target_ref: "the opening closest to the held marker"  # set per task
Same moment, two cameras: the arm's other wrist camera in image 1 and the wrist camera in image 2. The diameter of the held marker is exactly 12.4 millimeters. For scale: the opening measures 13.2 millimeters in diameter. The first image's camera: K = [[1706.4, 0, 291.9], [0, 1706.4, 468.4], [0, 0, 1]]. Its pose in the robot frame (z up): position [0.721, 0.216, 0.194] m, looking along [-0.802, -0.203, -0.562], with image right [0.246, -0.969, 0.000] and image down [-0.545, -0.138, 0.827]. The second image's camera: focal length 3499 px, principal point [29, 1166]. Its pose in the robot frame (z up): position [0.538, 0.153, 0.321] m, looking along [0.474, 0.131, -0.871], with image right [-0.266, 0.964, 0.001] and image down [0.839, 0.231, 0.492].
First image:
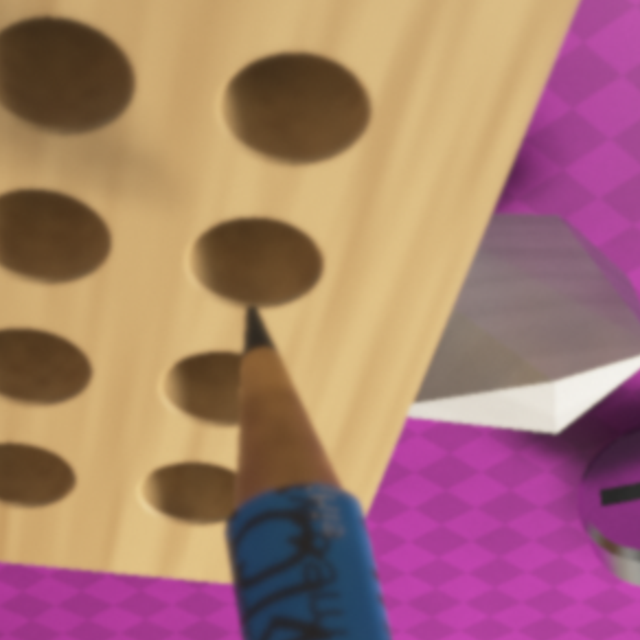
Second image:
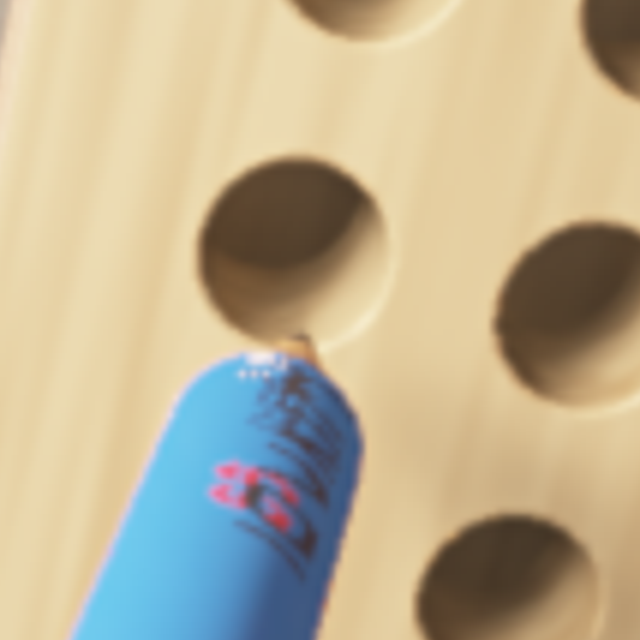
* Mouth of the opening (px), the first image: [254, 264]
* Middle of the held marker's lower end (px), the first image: [251, 310]
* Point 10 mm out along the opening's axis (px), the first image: [253, 343]
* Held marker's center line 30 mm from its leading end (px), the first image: [304, 579]
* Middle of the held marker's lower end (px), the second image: [302, 342]
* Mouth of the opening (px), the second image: [295, 256]
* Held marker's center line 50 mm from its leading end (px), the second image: [214, 592]
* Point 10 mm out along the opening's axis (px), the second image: [305, 296]
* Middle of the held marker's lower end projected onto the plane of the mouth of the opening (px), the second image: [294, 306]
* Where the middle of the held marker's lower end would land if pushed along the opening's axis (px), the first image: [252, 241]
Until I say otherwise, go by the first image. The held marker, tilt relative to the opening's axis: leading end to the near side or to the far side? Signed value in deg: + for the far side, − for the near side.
0
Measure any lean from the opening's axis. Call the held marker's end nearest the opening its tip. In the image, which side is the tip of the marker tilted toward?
Left
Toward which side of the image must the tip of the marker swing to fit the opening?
Right
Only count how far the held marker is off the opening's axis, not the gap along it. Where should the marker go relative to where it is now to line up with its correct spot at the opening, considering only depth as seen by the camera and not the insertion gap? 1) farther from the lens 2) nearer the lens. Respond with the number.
1
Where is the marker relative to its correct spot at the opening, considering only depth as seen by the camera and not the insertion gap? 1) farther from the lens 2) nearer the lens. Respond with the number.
2
